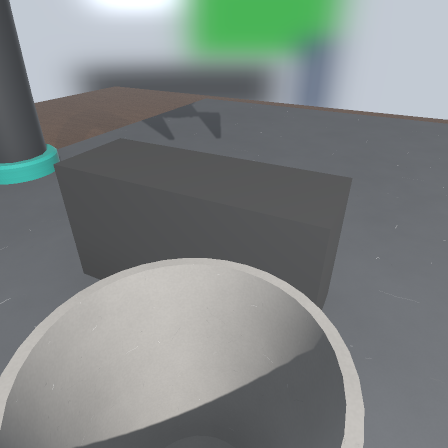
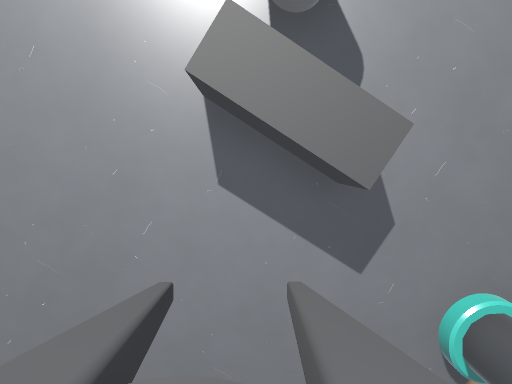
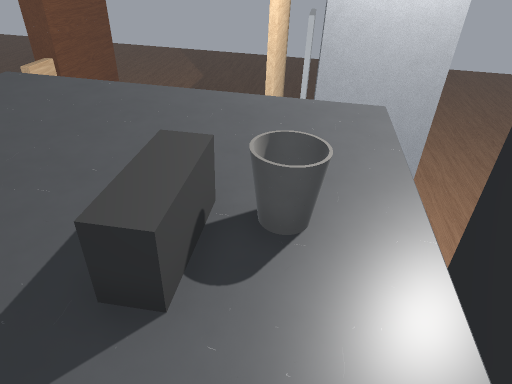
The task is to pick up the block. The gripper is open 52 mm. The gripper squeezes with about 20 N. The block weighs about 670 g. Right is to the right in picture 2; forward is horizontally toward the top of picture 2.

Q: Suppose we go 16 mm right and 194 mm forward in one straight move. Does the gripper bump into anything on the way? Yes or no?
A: No
